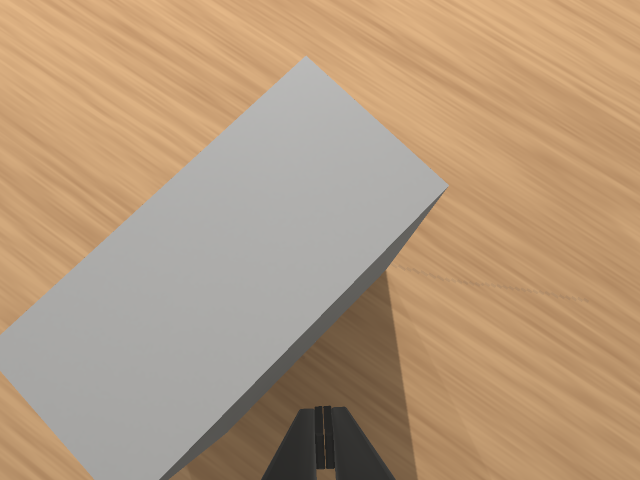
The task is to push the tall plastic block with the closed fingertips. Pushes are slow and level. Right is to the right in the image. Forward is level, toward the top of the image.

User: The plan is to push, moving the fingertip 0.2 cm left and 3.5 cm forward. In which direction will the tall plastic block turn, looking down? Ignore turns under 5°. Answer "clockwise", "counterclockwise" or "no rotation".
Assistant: counterclockwise
